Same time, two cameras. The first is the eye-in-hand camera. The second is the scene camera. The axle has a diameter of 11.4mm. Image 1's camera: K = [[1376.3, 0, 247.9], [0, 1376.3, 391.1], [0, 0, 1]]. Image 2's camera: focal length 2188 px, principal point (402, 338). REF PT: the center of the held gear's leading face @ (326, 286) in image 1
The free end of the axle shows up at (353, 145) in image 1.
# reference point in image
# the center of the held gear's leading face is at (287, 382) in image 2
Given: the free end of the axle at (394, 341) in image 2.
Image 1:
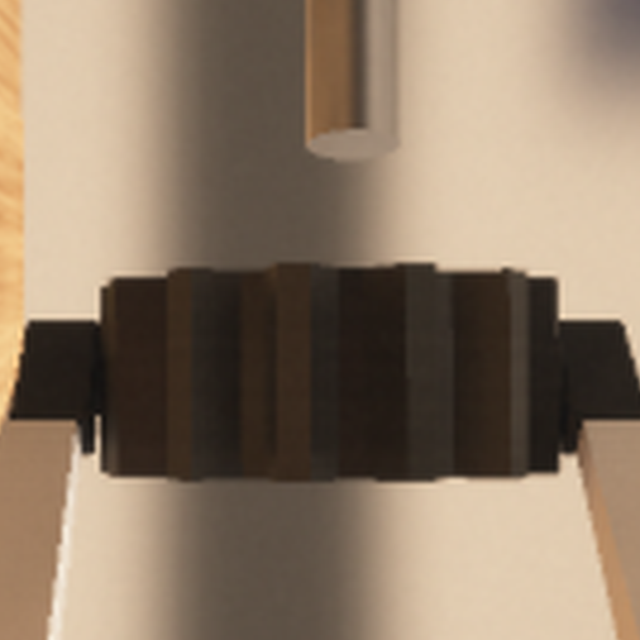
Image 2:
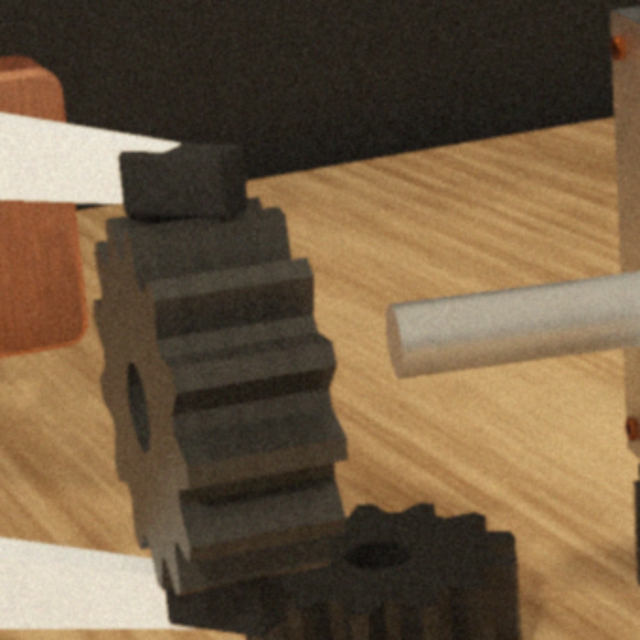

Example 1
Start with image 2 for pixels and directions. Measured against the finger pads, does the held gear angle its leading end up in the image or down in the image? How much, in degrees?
0 degrees
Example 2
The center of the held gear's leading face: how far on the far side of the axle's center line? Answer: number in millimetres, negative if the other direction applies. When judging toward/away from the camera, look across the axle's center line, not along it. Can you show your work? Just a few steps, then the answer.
Image 2: leading end at (287, 382), axle at (394, 341)
Image 1: leading end at (326, 286), axle at (353, 145)
Let g be the gap along the axis, d the offset away from image 2's camera, and s the offset downward in image 2
s ≈ 3.8 mm
In image 2 it looks 16.4 mm out along the axis: 0.98 g + 0.19 d = 16.4
In image 1 it looks 16.9 mm out along the axis: 0.95 g - 0.3 d + 0.07 s = 16.9
Solving: g = 17.0 mm, d = -1.5 mm
Final answer: -1.5
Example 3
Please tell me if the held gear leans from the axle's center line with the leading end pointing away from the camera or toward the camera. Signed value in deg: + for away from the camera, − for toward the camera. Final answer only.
7
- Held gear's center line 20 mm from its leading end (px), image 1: (327, 451)
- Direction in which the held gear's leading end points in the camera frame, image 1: [0.00, -1.00, 0.02]
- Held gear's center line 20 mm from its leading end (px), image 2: (155, 404)
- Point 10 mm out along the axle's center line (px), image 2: (328, 350)
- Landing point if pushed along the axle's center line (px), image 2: (399, 366)
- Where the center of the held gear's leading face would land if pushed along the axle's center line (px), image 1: (325, 151)
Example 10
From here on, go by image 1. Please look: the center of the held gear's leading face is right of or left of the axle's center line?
Left
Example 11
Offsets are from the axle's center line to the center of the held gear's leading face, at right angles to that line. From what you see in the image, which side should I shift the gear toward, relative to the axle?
The right
